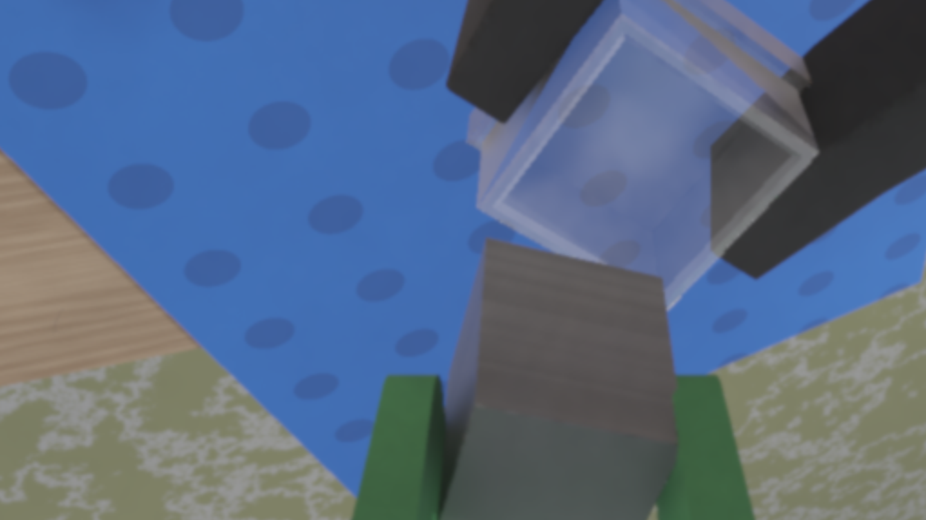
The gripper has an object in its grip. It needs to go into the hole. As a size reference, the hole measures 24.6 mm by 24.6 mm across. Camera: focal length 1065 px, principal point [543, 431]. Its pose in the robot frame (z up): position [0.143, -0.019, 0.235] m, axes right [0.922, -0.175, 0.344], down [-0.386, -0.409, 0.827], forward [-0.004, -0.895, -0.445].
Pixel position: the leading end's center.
[551, 326]
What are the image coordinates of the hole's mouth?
[644, 182]
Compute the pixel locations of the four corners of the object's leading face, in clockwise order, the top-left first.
[486, 236], [662, 276], [607, 404], [448, 372]
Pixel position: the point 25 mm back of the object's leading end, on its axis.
[552, 490]
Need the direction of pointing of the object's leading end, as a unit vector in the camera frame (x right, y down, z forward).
[0.00, -0.70, 0.72]
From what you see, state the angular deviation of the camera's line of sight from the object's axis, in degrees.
38 deg
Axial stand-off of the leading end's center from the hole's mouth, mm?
17.3 mm
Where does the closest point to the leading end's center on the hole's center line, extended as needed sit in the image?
[655, 268]
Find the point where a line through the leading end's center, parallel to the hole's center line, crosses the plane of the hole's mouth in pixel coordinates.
[550, 239]
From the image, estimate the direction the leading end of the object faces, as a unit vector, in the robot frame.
[0.27, -0.36, -0.89]
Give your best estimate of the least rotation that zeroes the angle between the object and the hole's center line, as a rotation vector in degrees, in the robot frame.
[0, 0, 0]
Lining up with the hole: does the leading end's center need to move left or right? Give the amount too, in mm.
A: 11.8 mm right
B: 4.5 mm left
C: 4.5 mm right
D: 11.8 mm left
A
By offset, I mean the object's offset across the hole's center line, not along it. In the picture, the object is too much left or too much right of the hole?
Too much left
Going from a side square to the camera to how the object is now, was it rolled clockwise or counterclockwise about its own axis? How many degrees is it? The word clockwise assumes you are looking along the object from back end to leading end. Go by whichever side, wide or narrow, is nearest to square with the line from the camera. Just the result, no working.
Clockwise, 16 deg
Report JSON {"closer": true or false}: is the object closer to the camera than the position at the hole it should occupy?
{"closer": false}
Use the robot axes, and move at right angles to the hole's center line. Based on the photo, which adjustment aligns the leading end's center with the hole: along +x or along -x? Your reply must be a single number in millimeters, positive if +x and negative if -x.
+12.5
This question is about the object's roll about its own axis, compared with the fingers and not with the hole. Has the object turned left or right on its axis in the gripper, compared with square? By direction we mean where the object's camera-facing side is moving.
Right
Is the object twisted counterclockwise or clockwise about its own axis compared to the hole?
Counterclockwise
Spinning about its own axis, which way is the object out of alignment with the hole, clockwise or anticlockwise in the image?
It's out anticlockwise.
